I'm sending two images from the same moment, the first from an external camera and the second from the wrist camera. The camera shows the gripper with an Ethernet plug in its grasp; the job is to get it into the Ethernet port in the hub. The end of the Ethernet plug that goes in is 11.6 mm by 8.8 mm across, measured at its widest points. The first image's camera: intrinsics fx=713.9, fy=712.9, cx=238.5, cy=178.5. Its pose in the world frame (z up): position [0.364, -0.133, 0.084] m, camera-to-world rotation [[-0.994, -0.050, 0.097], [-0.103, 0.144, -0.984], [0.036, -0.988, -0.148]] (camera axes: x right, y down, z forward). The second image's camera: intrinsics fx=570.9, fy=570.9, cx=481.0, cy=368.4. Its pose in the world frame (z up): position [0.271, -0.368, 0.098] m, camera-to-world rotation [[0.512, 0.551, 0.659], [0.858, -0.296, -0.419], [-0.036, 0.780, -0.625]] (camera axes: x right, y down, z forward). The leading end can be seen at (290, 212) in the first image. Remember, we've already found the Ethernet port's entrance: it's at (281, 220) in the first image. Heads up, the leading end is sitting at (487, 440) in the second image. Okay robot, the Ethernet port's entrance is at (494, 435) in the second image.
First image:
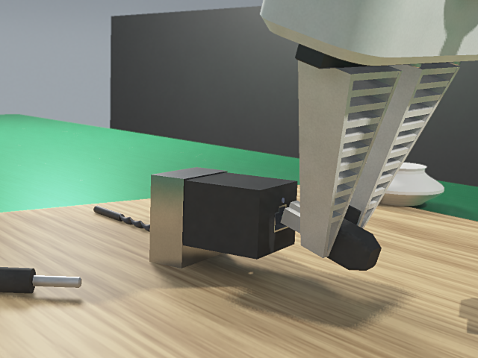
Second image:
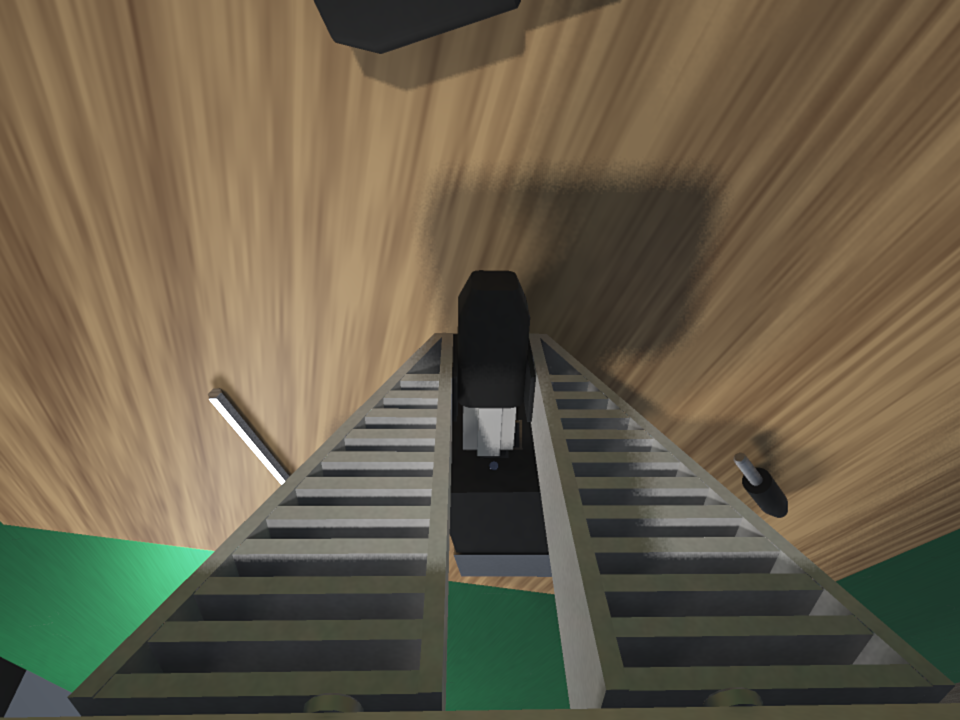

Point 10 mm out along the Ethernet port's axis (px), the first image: (303, 223)
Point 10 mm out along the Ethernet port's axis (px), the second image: (491, 412)
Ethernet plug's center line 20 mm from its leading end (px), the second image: (490, 371)
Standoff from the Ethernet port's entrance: 3.0 mm
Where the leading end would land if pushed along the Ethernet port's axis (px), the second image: (488, 447)
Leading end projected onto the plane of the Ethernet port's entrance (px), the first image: (283, 211)
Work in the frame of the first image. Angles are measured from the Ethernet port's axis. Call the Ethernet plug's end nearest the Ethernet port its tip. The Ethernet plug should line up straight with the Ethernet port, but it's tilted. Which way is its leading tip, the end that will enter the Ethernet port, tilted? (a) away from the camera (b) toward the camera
a
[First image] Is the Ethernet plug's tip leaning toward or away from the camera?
It's leaning away from the camera.
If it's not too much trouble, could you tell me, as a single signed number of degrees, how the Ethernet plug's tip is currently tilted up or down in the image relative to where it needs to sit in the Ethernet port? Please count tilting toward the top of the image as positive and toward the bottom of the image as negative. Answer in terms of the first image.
+18°
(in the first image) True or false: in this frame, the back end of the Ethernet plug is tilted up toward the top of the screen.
False
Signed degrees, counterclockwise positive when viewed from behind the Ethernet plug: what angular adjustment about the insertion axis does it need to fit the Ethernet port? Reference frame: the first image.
-4
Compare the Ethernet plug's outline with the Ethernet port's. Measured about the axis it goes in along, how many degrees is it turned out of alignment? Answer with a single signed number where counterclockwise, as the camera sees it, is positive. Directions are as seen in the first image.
+4 degrees
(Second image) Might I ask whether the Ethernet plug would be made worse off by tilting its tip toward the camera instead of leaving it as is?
Yes
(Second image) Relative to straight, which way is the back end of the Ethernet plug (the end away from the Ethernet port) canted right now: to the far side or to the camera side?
Far side
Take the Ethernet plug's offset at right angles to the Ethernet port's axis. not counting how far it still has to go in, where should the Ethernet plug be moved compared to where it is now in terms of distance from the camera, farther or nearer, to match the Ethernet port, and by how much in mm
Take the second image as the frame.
farther, 3.1 mm
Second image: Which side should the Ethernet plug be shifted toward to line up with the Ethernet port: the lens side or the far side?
the far side
